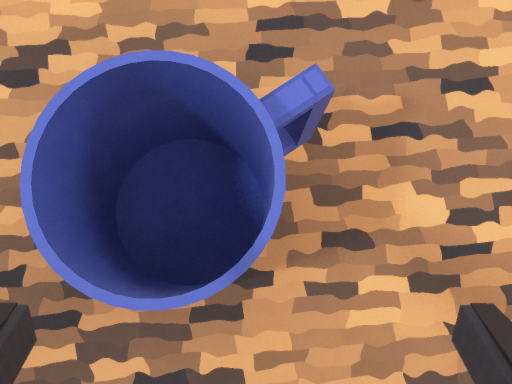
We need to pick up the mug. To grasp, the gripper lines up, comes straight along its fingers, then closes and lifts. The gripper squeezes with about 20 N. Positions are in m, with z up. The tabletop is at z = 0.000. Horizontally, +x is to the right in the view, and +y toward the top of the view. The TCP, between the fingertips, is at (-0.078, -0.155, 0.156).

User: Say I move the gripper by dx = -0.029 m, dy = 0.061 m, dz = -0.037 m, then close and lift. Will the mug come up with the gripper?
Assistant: No.
